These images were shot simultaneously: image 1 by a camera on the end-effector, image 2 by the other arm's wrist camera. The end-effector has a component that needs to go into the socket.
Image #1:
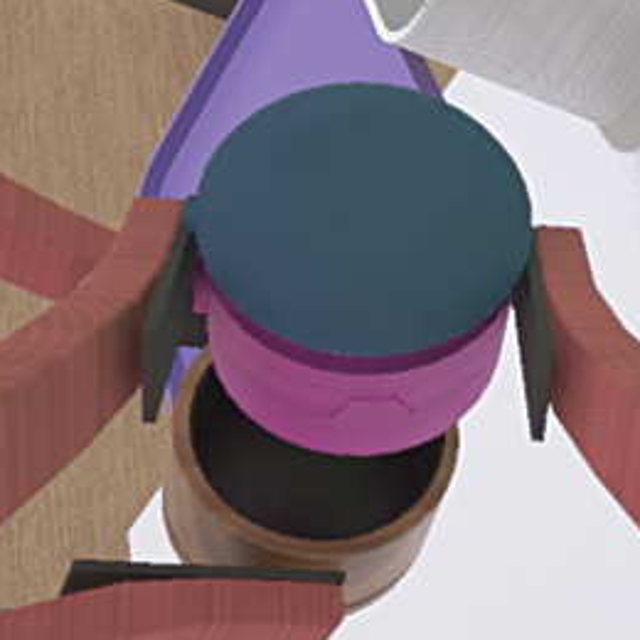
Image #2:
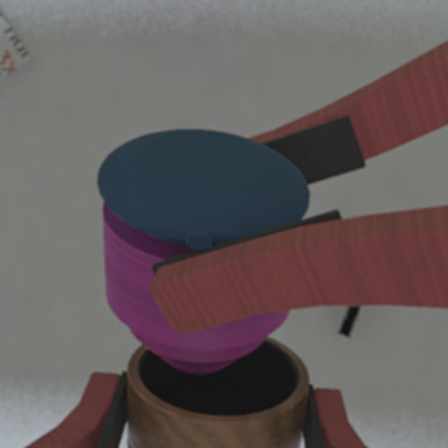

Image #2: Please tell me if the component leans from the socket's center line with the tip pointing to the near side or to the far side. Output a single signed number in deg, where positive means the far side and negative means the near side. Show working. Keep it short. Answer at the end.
If it were straight, the component would be seen about 59° from end-on
It's seen about 52° from end-on
Its tail end leans 59 - 52 = 7° to the near side, so its tip points to the far side
Answer: 7

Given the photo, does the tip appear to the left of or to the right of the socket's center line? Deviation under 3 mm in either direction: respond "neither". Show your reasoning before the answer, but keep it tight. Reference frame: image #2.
Tip at (197, 352), socket at (220, 369)
Gap along the axis ≈ 1.1 mm
Pushed straight in, it lands at (197, 356)
Its miss has a component of 23.5 px left
Scale that way ≈ 4.39 px/mm
Offset = 23.5 / 4.39 = 5.4 mm
Answer: left

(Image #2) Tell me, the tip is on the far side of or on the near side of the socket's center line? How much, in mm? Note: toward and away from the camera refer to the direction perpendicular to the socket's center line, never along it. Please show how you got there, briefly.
Image #2: tip at (197, 352), socket at (220, 369)
Image #1: tip at (353, 387), socket at (319, 423)
Let g be the gap along the axis, d the offset away from image #2's camera, and s the offset to the right in image #2
s ≈ -5.4 mm
In image #2 it looks 3.6 mm out along the axis: 0.85 g + 0.53 d + 0.01 s = 3.6
In image #1 it looks 3.3 mm across the axis (right is positive): 0.95 d + 0.3 s = 3.3
Solving: g = 1.1 mm, d = 5.2 mm
Answer: far side, 5.2 mm

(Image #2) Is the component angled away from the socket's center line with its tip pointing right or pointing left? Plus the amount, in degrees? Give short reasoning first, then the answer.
Tip at (197, 352)
30 mm back along its center line: (203, 239)
If it were straight, that would be at (203, 231)
The difference has a component of 0.4 px right
At about 4.83 px/mm, that's 0.4 / 4.83 = 0.1 mm
Its tail end leans asin(0.1 / 30) = 0° that way
Answer: 0°
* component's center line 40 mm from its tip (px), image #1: (366, 222)
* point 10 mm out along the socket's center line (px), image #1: (330, 387)
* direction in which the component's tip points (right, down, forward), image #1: [-0.15, 0.61, 0.77]
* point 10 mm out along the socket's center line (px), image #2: (222, 331)
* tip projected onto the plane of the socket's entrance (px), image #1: (352, 391)

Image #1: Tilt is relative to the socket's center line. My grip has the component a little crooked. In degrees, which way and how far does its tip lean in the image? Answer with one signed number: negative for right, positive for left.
-7°
